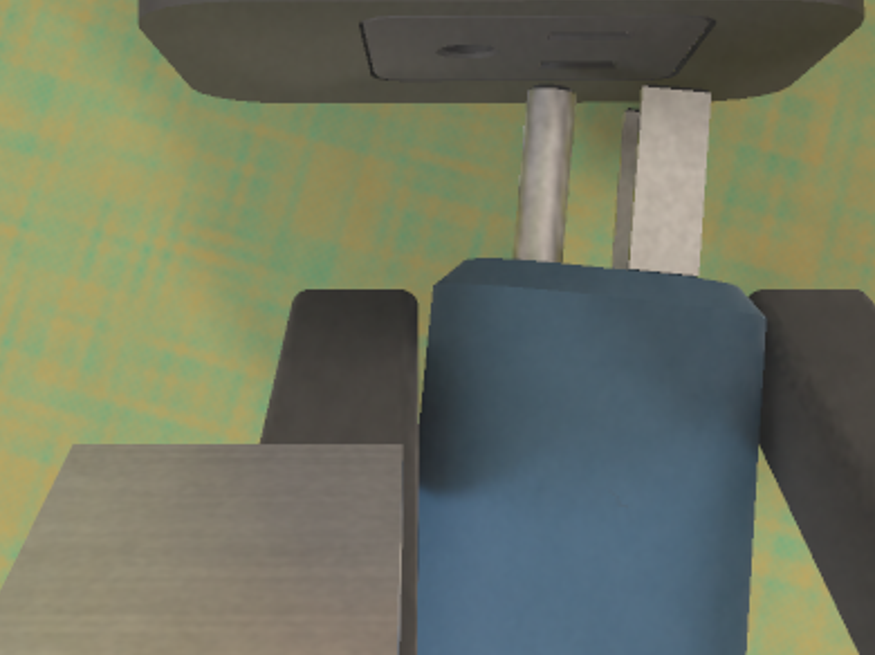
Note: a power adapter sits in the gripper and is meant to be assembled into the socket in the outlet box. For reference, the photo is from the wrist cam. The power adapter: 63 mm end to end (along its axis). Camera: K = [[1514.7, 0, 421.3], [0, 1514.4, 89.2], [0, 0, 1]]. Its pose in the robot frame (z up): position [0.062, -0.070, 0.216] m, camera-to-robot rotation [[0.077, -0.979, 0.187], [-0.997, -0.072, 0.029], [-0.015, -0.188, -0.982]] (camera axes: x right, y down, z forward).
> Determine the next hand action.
Swing the power adapter's tail end 6° to the right, pivoting on its tip. Shift the power adapter 7.8 mm to the left and 5.5 mm nearer to the camera. Then push it straight in.

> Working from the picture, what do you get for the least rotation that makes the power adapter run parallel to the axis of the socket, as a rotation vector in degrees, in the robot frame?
[0, 0, 6]

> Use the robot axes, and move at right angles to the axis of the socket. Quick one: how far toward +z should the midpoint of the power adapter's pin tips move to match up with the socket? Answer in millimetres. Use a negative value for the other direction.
4.8

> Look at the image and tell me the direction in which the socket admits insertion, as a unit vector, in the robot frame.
[1.00, 0.08, 0.00]

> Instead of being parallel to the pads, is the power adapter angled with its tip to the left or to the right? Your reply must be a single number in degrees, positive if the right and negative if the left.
6

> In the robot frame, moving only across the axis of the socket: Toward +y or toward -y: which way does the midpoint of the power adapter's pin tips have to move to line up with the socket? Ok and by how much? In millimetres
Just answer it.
8.2 mm +y

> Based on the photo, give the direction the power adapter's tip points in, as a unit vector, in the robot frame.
[1.00, -0.03, 0.00]

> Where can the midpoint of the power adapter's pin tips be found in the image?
(612,94)

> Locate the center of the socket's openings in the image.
(530,51)

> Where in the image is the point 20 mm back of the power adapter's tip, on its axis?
(596,300)

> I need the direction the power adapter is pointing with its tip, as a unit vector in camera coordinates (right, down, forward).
[0.10, -0.98, 0.19]

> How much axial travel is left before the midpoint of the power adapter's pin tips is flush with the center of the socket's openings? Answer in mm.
3.3 mm

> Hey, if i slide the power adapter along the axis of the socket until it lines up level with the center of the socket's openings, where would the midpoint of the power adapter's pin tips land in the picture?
(612,61)
